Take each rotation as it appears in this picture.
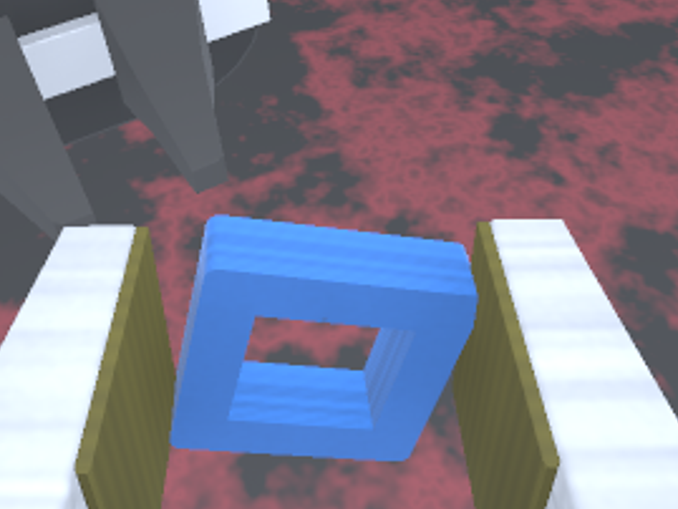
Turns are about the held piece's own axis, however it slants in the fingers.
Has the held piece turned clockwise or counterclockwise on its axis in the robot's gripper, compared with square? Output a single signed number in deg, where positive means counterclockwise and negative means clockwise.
-14
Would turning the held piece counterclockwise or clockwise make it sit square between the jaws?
counterclockwise
